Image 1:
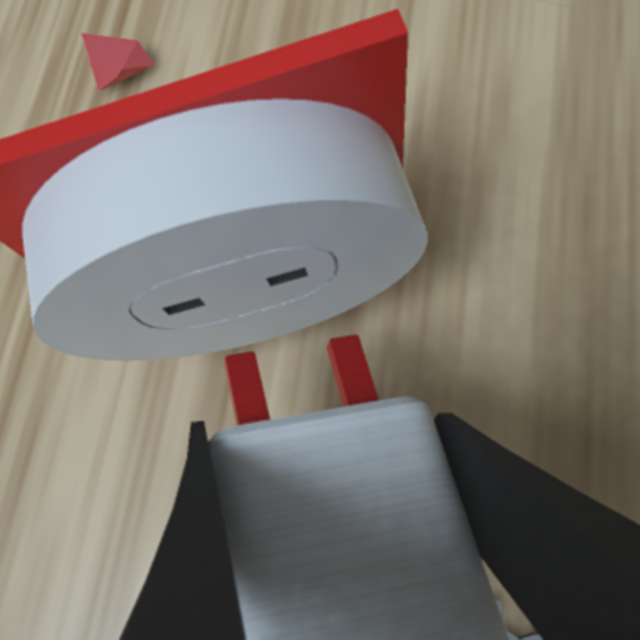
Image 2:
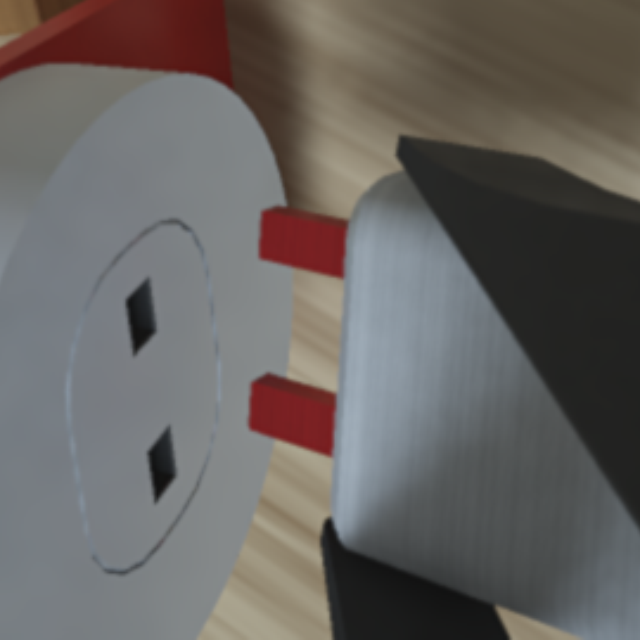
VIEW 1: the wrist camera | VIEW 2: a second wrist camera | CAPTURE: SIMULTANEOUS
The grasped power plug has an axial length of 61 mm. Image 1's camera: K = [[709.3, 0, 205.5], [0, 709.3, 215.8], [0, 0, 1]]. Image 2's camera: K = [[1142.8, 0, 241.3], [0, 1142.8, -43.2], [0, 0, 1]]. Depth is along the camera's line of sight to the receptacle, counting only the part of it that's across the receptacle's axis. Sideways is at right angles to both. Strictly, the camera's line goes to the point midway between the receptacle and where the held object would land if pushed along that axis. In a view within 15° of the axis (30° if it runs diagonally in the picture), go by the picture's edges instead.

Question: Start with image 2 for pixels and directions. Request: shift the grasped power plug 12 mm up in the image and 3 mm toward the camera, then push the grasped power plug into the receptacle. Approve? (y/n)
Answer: No. That move goes the wrong way. Tilt the grasped power plug's tail end 4° up in the image and 5° away from the camera, pivoting on its tip. Twist it 17° counterclockwise, as seen from its tail end. Move the grasped power plug 12 mm down in the image and 3 mm toward the camera. Then slide it straight in.
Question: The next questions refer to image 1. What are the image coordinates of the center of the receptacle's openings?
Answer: (235,292)
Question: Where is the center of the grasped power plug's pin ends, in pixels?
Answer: (290,347)
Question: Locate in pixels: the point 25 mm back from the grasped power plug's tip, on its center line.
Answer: (322,470)
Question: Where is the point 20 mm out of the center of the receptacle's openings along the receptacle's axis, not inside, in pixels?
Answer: (259,388)
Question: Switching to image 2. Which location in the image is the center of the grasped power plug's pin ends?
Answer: (260,315)
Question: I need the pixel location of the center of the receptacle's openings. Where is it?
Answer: (152,391)
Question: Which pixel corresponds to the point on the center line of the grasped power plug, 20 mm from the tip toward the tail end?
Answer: (401,354)
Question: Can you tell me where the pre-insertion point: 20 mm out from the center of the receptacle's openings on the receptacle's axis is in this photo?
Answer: (294,425)
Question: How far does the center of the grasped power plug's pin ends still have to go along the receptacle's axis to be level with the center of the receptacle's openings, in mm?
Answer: 12 mm
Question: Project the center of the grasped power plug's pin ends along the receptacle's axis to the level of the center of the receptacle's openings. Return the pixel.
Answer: (182,300)
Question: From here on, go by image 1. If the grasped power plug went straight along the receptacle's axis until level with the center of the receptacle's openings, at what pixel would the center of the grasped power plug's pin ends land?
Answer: (276,295)
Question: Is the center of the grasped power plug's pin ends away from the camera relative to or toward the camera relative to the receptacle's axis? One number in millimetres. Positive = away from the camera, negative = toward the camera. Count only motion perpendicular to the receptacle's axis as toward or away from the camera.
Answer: 9
